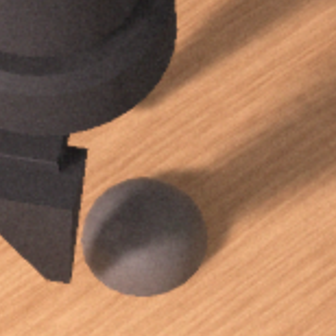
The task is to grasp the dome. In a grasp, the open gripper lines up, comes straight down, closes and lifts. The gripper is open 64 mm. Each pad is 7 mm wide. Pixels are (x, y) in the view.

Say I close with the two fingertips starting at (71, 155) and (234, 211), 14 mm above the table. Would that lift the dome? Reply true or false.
false
